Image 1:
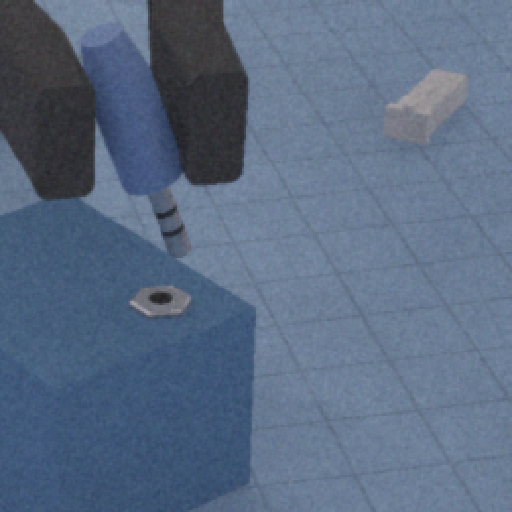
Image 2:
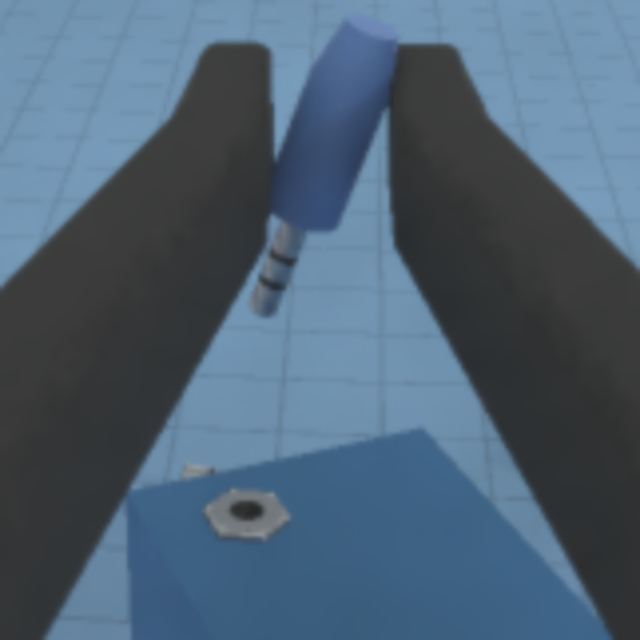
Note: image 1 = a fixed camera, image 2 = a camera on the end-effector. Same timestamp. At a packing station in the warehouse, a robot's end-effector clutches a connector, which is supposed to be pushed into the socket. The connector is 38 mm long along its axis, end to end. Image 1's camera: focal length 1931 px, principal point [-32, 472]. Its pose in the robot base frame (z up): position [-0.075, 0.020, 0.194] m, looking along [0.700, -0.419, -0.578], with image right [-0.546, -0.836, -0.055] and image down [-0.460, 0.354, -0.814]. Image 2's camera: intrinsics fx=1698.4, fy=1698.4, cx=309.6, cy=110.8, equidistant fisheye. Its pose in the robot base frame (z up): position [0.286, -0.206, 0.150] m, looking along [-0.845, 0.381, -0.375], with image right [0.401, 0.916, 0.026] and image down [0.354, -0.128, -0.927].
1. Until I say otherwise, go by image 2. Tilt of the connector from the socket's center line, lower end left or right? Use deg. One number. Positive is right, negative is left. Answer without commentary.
-18.1
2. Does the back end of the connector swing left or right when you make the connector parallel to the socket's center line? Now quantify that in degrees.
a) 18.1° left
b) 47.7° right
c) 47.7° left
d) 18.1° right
a
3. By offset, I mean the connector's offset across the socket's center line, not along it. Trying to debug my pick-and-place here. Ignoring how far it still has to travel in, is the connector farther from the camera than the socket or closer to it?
Farther
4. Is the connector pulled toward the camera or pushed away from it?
pushed
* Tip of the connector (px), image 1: [181, 253]
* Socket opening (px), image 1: [160, 298]
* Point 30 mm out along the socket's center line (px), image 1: [161, 127]
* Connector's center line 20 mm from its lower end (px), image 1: [140, 141]
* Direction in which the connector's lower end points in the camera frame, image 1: [0.36, 0.73, 0.59]
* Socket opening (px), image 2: [246, 510]
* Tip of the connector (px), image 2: [260, 312]
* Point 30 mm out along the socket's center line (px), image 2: [249, 280]
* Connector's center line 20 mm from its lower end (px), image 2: [318, 165]
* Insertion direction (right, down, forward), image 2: [-0.03, 0.93, 0.38]
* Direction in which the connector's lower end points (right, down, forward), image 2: [-0.34, 0.88, 0.35]
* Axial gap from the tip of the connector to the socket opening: 17.2 mm
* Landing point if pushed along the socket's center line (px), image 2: [259, 434]
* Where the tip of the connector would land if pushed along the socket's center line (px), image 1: [180, 351]
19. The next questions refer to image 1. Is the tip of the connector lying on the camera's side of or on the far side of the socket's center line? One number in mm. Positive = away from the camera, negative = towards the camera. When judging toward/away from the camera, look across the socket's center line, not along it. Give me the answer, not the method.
-16.0
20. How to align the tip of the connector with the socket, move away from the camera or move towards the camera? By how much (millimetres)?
16.0 mm away
